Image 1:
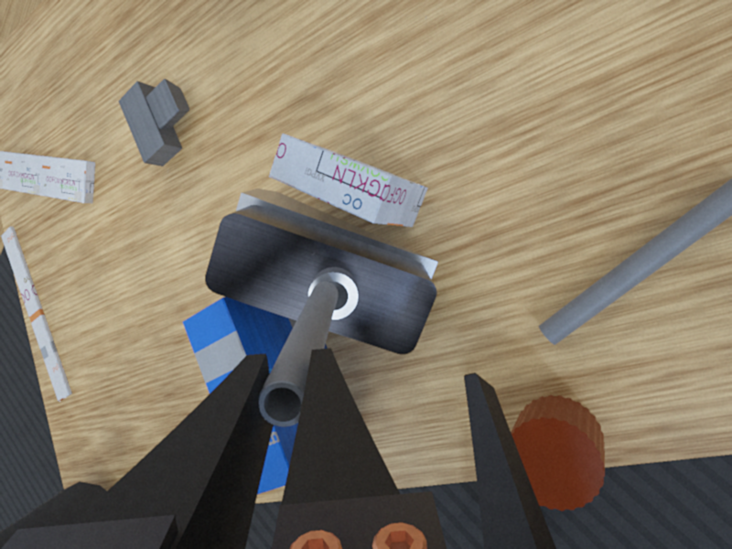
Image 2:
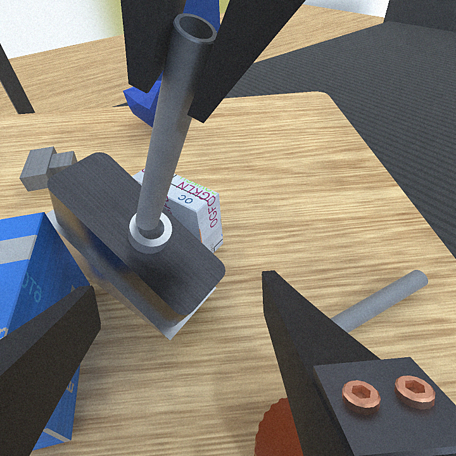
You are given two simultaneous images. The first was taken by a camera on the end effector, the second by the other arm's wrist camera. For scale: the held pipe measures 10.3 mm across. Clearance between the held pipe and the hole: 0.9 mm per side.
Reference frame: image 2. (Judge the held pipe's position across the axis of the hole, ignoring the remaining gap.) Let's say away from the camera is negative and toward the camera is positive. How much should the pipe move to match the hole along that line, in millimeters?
+1.9 mm
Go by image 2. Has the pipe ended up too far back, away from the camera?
Yes
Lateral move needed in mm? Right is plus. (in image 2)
2.7 mm
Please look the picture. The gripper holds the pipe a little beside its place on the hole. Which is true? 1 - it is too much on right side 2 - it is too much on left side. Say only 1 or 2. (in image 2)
2
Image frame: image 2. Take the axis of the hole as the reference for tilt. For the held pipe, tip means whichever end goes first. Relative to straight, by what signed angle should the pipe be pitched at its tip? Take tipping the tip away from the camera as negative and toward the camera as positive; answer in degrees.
-2°
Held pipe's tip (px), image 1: [325, 294]
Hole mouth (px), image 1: [333, 296]
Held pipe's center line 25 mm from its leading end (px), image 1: [317, 313]
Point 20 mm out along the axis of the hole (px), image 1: [329, 312]
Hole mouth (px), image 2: [151, 227]
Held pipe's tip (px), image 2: [147, 220]
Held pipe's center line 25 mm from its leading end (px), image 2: [154, 189]
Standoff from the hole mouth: 1.8 mm
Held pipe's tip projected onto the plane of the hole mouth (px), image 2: [146, 222]
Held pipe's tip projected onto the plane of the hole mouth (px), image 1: [325, 293]
